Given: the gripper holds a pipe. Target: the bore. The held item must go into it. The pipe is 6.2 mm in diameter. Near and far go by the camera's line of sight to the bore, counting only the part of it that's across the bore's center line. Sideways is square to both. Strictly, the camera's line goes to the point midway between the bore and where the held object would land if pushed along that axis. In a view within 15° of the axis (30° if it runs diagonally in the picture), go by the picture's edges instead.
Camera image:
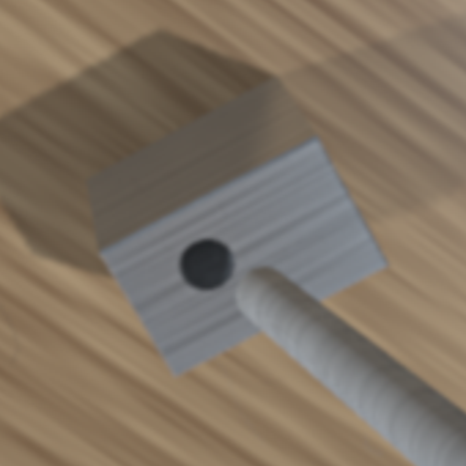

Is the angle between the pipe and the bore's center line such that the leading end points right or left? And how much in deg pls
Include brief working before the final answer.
Leading end at (262, 293)
30 mm back along its center line: (385, 393)
If it were straight, that would be at (321, 434)
The difference has a component of 74.5 px right
At about 11.04 px/mm, that's 74.5 / 11.04 = 6.7 mm
Its back end leans asin(6.7 / 30) = 13° that way, so its leading end points left
So: 13° left
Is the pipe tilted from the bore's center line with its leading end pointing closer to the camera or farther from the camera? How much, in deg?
3° farther
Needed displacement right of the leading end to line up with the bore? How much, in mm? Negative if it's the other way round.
-5.2
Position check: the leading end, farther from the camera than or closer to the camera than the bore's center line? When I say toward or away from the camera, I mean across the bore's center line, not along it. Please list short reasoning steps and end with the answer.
Leading end at (262, 293), bore at (206, 264)
Gap along the axis ≈ 40.3 mm
Pushed straight in, it lands at (210, 168)
Its miss has a component of 89.4 px closer to the camera
Scale that way ≈ 6.72 px/mm
Offset = 89.4 / 6.72 = 13.3 mm
So: Closer
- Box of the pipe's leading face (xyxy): [236, 266, 288, 320]
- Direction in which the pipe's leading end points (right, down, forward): [-0.19, -0.09, 0.98]
